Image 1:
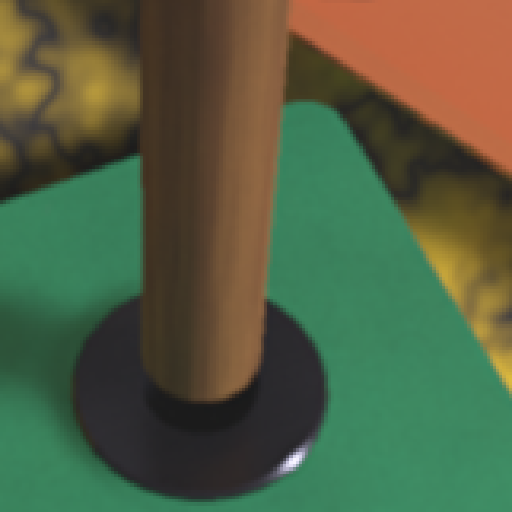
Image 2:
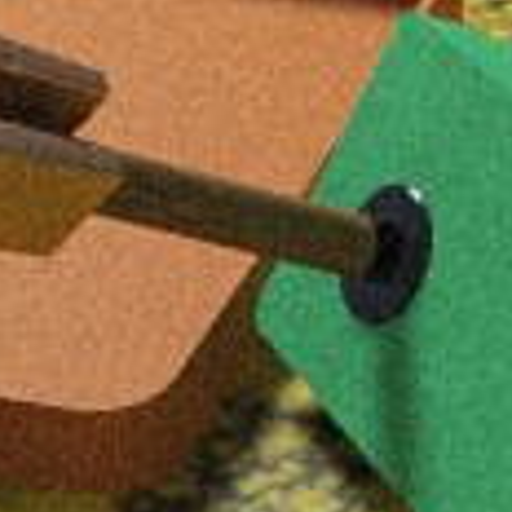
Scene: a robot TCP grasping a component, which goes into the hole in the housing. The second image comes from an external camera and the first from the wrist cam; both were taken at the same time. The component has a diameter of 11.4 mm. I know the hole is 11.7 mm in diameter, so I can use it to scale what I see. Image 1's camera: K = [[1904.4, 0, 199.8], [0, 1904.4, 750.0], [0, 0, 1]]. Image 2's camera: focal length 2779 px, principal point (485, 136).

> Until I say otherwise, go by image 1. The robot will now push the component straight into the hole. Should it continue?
Yes. It's lined up and straight, so guide it straight in.
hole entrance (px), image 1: (200, 384)
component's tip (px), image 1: (200, 351)
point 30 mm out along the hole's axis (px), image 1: (209, 180)
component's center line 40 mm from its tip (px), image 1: (213, 41)
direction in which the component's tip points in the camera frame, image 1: [-0.02, 0.41, 0.91]
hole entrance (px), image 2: (381, 253)
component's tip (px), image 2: (356, 246)
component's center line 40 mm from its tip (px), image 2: (165, 197)
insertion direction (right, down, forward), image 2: [0.76, 0.24, 0.60]
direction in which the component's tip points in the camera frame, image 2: [0.77, 0.23, 0.60]
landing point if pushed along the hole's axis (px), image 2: (381, 253)
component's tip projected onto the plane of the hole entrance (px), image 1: (199, 384)
